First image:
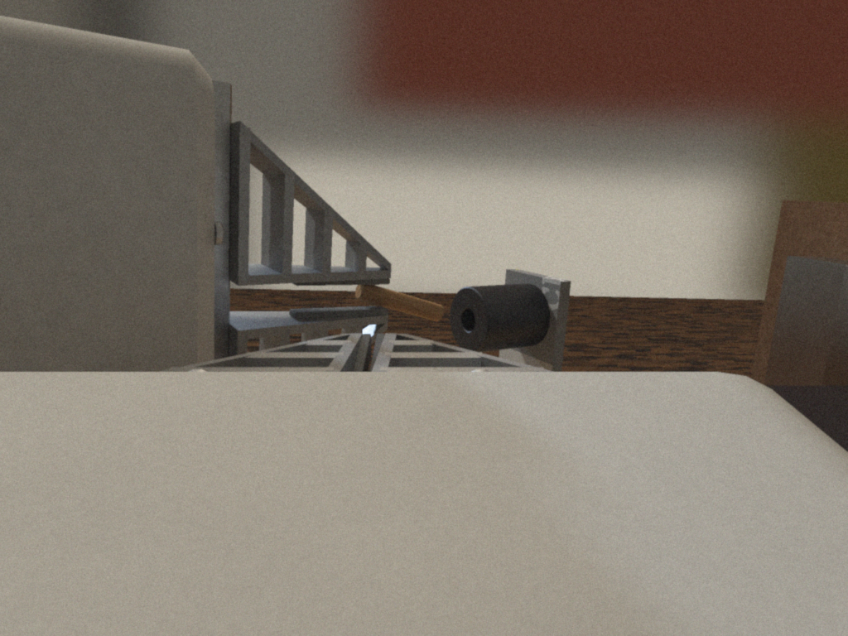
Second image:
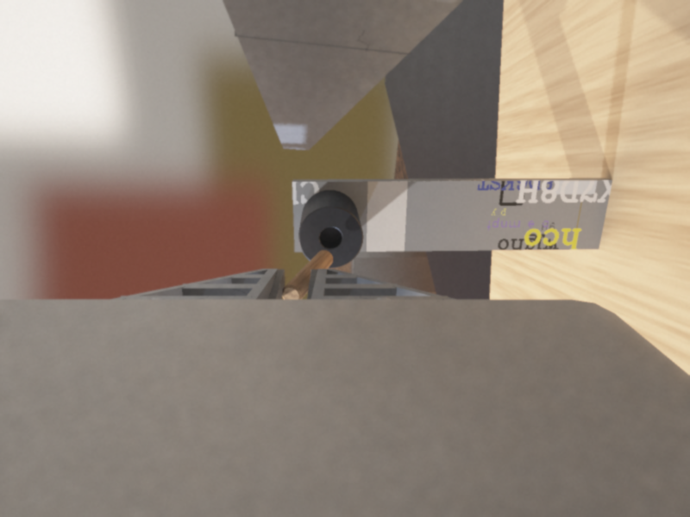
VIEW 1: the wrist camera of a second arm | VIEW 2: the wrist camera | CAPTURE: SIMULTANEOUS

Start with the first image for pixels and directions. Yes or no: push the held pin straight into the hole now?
No. Swing the held pin's back end 17° down in the image and 5° away from the camera, pivoting on its leading end. Move the held pin 3 mm down in the image and 3 mm toward the camera. Then guide it straight in.
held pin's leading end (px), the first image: [439, 313]
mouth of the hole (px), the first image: [467, 320]
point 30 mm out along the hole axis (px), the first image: [380, 327]
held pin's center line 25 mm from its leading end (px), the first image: [369, 293]
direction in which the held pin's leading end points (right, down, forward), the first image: [0.80, 0.22, 0.56]
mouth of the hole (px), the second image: [330, 238]
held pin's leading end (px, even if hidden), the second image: [325, 257]
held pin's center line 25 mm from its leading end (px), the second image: [295, 290]
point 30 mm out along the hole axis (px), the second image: [332, 274]
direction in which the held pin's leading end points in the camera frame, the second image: [0.27, -0.32, 0.91]
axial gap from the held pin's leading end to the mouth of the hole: 8 mm
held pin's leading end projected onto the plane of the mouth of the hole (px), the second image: [325, 248]
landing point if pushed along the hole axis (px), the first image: [461, 311]
